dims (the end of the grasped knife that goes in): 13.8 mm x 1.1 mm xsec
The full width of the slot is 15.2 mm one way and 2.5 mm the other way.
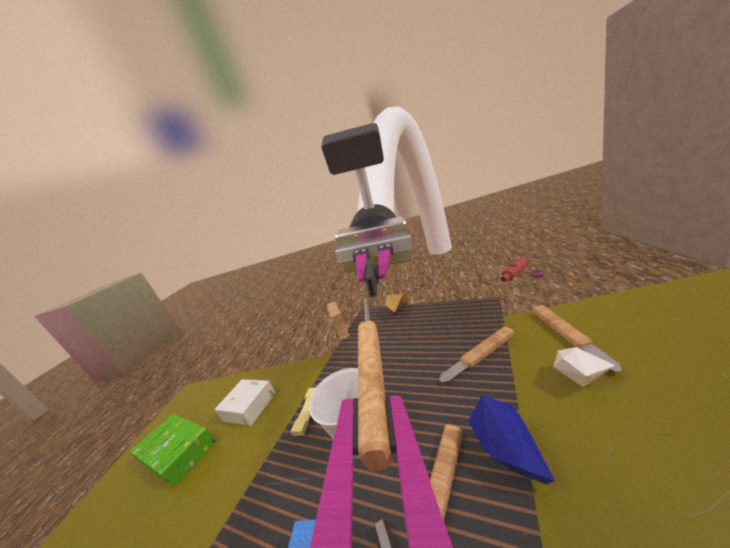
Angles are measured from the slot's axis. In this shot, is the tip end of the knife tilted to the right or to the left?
It's tilted to the left.

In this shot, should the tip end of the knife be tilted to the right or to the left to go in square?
It should be tilted to the right.

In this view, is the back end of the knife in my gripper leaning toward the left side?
No

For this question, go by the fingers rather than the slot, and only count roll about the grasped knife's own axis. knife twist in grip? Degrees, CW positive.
-10°

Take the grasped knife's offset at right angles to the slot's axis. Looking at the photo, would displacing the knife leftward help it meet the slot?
No

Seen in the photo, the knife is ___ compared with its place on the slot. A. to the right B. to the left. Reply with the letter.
B

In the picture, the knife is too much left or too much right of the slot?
Too much left

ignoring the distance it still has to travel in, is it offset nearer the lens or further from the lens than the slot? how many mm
further from the lens, 12 mm

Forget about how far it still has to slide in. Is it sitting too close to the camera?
No

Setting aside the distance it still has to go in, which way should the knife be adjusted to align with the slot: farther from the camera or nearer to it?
Nearer
